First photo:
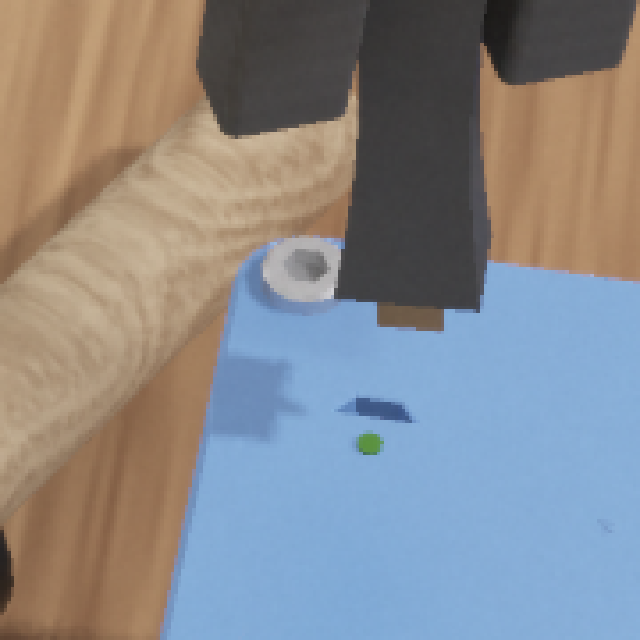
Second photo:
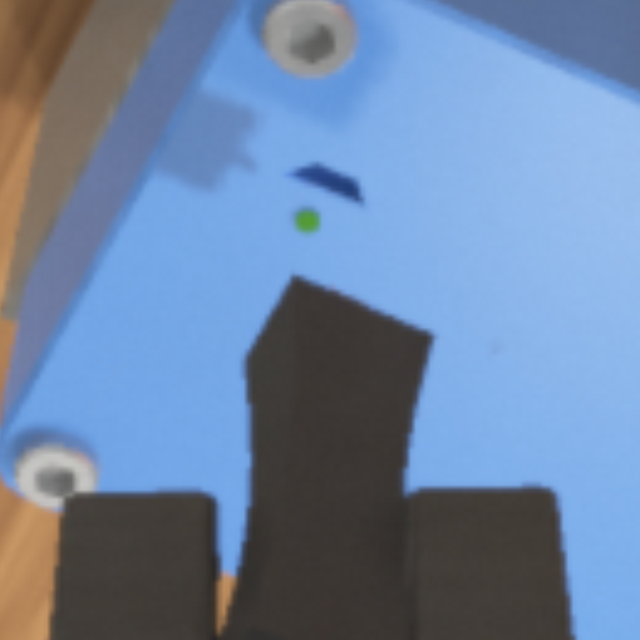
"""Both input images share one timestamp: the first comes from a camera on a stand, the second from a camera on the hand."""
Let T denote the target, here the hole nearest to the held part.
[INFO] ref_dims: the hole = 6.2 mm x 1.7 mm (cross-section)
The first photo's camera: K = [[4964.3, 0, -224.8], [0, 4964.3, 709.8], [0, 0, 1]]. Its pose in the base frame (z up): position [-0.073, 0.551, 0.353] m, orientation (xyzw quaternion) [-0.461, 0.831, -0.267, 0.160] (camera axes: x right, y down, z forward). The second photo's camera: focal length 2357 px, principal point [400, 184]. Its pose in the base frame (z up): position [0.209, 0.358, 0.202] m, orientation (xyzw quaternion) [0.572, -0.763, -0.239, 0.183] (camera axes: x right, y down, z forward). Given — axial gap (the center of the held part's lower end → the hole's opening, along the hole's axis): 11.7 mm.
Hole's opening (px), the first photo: [376, 407]
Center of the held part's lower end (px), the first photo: [410, 323]
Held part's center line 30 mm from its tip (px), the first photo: [421, 20]
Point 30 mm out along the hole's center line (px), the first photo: [408, 138]
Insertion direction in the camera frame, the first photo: [0.02, 0.59, 0.81]
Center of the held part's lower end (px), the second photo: [342, 300]
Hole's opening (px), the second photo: [330, 181]
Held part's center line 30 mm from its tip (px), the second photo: [319, 577]
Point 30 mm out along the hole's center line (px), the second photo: [322, 452]
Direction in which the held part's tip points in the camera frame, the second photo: [0.03, -0.51, 0.86]
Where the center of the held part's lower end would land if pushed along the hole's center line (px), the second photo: [345, 204]
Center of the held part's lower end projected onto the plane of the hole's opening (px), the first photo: [398, 423]

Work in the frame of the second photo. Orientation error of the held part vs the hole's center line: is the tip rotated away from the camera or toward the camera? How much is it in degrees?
Away, 5 deg

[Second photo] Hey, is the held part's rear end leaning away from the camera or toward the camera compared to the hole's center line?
Toward

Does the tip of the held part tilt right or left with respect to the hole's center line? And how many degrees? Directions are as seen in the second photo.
Right, 2 deg

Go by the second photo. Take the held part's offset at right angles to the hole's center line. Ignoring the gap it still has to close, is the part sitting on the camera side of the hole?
No

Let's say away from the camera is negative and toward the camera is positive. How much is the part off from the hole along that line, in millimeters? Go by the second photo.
-2.0 mm

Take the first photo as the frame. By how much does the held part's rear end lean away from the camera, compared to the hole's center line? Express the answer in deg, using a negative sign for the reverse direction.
4

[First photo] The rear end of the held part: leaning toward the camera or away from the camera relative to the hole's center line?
Away
